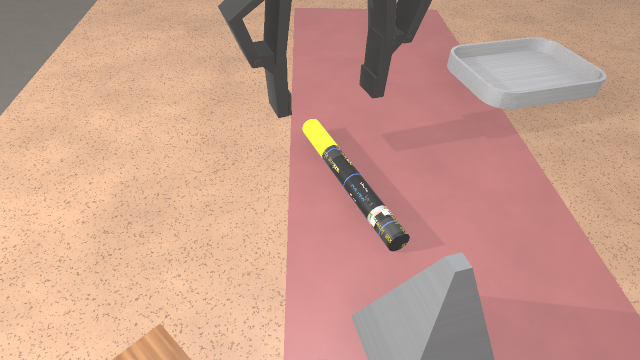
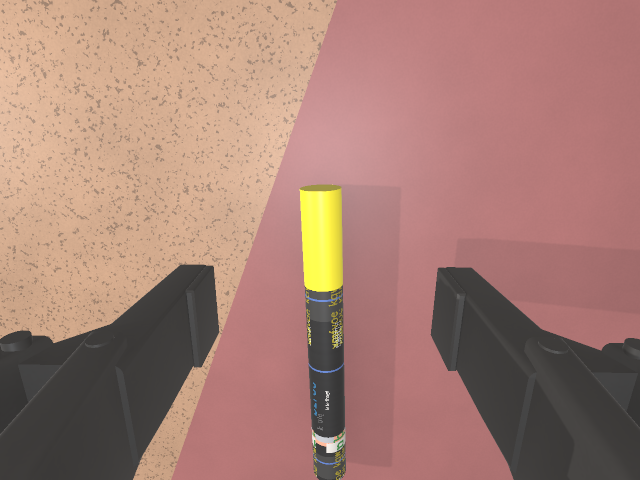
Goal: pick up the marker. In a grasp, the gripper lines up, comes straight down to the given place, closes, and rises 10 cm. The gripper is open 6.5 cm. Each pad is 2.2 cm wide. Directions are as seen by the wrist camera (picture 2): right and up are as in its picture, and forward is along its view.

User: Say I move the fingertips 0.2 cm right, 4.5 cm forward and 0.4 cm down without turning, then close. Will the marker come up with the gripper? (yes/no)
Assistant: yes

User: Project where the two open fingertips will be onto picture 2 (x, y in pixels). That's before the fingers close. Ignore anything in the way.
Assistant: (251, 292) and (405, 293)

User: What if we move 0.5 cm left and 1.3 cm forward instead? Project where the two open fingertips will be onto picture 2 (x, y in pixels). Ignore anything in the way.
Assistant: (213, 293) and (408, 295)

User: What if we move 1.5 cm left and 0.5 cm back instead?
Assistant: (159, 302) and (385, 305)

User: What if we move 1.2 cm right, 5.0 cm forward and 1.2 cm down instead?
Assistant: (275, 308) and (425, 310)

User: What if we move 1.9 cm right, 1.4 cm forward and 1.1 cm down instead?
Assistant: (285, 324) and (478, 326)

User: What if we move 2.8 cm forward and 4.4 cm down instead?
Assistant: (237, 405) and (411, 407)

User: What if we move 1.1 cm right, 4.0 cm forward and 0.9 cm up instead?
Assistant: (271, 262) and (431, 264)
